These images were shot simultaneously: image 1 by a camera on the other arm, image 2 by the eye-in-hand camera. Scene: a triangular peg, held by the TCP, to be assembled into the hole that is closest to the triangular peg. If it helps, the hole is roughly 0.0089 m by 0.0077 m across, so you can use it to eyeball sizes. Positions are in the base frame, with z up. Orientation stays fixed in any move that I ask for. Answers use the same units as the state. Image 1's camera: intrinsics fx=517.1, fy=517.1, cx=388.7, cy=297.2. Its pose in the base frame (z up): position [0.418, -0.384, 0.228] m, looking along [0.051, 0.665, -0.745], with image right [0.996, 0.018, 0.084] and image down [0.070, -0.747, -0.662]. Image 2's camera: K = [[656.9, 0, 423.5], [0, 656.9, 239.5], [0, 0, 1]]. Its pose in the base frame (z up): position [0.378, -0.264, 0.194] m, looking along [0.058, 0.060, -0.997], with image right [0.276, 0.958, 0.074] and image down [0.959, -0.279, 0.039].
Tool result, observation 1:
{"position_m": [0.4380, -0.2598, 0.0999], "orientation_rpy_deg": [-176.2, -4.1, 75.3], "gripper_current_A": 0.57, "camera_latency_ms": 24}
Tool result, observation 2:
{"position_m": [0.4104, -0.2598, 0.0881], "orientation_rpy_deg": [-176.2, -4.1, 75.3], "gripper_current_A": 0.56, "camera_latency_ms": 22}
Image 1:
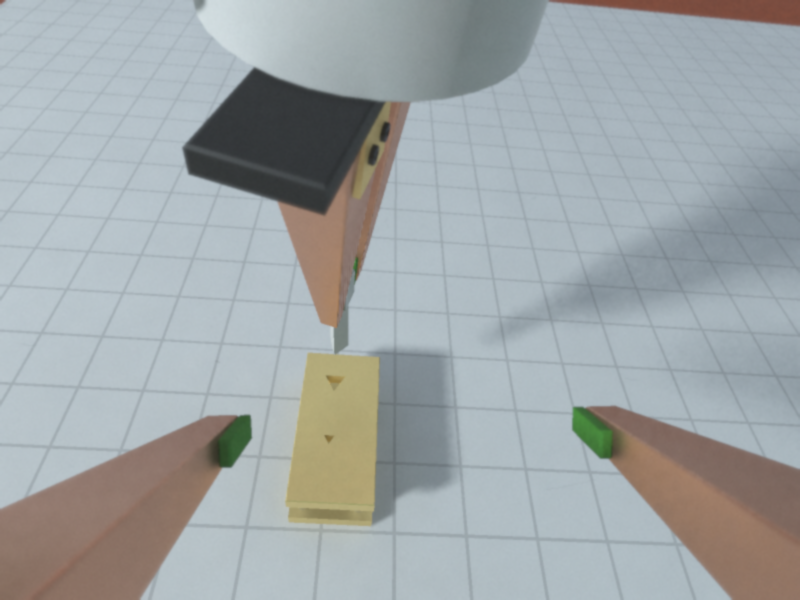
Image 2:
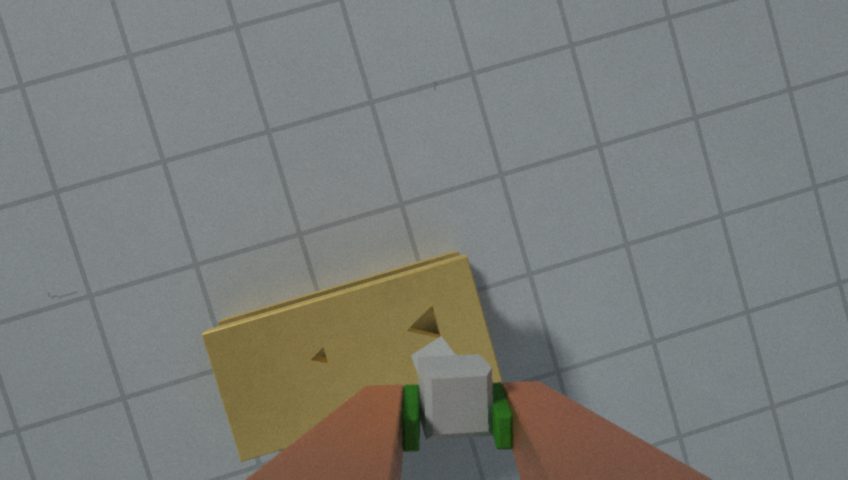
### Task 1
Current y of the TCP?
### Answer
-0.2598 m
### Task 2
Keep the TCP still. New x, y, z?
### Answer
[0.4104, -0.2598, 0.0881]
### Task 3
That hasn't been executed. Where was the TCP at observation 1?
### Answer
[0.4380, -0.2598, 0.0999]
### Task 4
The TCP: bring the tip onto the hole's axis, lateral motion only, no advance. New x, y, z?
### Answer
[0.4093, -0.2582, 0.0881]
